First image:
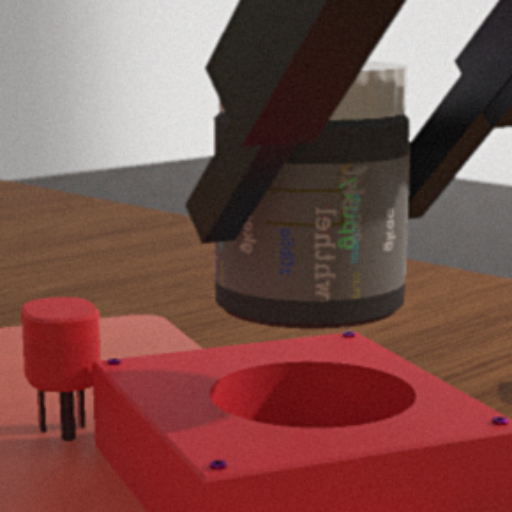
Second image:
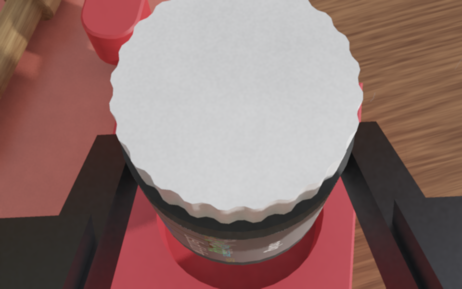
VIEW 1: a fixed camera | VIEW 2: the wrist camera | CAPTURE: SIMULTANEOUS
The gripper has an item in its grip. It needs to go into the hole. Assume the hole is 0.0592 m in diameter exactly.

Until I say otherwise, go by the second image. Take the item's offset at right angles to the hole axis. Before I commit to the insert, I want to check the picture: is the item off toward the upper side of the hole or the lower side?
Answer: It's off toward the upper side in the picture.
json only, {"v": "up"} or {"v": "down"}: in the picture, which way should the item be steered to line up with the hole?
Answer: {"v": "down"}
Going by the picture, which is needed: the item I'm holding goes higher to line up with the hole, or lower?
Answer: lower
